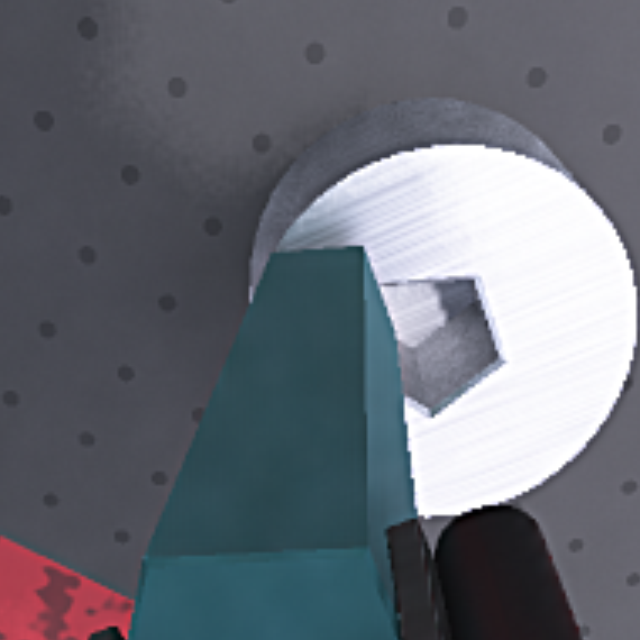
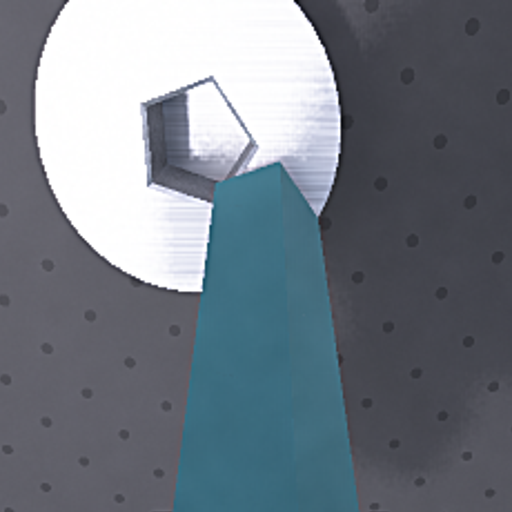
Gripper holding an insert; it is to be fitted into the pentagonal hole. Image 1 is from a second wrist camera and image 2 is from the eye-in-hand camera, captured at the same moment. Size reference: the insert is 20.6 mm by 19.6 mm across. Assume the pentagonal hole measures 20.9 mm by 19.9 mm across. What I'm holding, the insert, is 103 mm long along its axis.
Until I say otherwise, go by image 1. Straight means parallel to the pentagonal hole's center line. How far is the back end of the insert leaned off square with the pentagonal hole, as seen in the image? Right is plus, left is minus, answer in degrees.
-1.9°

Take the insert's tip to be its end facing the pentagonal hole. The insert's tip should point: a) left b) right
a

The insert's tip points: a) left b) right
b

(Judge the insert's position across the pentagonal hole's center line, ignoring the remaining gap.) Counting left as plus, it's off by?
14.2 mm

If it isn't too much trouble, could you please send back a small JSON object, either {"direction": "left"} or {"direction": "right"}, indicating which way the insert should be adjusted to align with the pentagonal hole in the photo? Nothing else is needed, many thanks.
{"direction": "right"}

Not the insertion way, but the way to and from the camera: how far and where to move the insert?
9.7 mm farther from the camera

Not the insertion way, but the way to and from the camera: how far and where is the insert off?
9.7 mm too close to the camera

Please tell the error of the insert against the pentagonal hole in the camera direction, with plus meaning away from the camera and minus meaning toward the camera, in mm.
-9.7 mm

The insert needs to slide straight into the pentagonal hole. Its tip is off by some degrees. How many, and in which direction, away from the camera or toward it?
8.9 degrees, away from the camera.

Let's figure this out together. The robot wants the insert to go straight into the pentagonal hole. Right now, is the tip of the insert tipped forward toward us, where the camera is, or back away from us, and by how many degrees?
Back away from us, 8.9 degrees.

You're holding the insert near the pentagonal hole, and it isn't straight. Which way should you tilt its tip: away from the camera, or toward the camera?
toward
